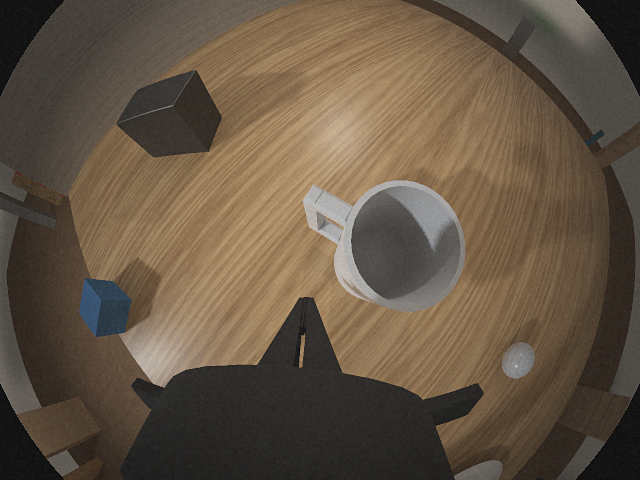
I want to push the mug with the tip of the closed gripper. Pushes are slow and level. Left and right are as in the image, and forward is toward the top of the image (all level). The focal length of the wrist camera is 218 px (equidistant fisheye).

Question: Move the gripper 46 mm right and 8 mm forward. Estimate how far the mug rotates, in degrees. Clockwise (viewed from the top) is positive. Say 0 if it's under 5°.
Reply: -24
